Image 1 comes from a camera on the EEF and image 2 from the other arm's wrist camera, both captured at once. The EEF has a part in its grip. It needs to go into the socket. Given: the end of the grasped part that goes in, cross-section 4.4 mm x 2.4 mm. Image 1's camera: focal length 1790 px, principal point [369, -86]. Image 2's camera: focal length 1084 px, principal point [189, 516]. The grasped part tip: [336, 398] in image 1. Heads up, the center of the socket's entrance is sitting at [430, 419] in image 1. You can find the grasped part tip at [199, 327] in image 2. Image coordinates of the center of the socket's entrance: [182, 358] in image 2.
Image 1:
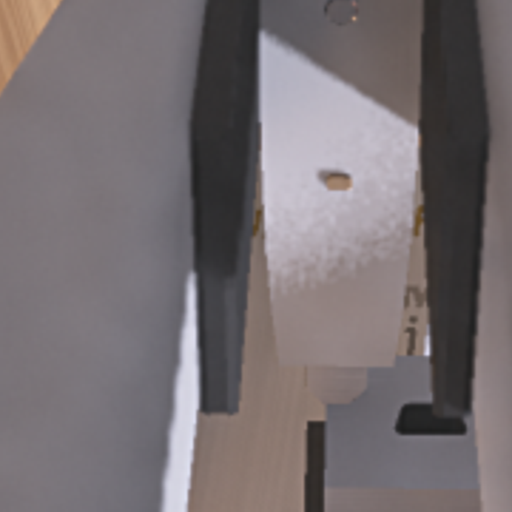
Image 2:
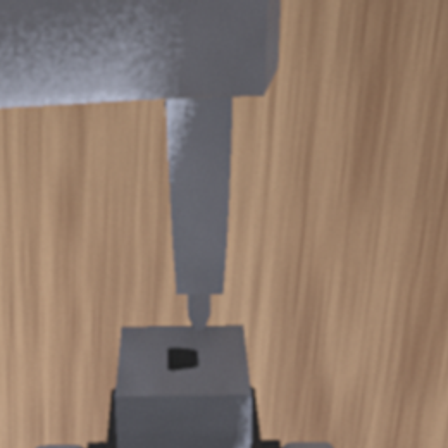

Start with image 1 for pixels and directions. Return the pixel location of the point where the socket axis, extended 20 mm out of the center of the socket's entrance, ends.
[441, 190]
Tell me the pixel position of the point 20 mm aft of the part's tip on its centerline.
[339, 170]
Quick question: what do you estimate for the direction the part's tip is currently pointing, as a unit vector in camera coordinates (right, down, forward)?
[-0.02, 0.87, 0.50]
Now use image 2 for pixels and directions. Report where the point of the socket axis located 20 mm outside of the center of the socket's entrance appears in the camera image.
[180, 148]
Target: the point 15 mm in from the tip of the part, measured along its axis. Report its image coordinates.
[198, 179]
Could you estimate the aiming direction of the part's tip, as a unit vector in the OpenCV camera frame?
[0.01, 0.81, 0.58]
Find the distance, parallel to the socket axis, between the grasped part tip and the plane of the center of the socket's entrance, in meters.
0.000 m
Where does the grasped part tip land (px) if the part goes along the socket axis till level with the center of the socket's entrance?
[199, 328]
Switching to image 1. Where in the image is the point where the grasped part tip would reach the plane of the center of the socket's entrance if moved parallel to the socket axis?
[336, 400]
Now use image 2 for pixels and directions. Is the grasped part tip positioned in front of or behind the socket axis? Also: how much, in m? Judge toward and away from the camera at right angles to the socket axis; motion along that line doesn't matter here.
0.007 m behind
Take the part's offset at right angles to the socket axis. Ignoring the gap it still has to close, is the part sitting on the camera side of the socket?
No
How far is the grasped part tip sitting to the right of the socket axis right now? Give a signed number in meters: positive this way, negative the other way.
0.002
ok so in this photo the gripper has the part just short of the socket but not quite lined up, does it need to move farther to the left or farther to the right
farther to the left
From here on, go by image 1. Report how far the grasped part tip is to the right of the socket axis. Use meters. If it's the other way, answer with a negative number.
-0.007
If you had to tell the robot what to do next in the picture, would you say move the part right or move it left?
I'd say move it right.
